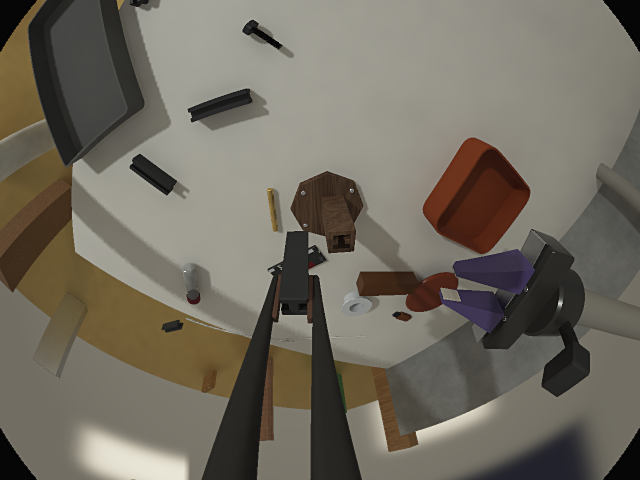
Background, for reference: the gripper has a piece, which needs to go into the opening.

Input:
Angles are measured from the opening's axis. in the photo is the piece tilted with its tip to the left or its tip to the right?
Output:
right

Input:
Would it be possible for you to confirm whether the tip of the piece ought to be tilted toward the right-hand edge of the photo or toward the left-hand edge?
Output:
It ought to be tilted toward the left-hand edge.

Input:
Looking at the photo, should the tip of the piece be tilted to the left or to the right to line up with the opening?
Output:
To the left.

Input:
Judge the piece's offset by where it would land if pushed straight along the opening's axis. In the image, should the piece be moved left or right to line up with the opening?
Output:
Right

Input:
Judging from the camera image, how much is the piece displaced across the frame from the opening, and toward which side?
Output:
32.1 mm toward the left

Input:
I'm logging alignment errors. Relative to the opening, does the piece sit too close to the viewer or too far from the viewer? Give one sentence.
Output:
It sits too close to the viewer.

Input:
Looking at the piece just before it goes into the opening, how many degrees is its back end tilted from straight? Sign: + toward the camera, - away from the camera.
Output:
+2°

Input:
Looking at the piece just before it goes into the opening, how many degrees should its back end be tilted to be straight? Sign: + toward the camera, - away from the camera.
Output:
-2°

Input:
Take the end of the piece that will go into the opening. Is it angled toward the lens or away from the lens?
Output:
Away from the lens
